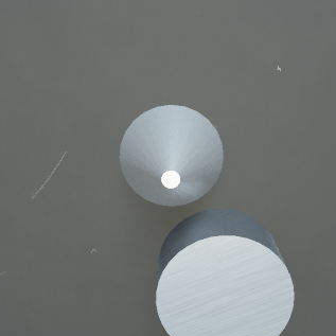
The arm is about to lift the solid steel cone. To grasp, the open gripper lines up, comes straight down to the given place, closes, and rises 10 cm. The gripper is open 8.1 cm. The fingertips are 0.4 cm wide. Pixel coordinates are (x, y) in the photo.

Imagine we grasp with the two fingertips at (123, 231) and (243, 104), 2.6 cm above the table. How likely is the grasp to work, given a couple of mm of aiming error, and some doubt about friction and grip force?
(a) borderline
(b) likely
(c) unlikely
a
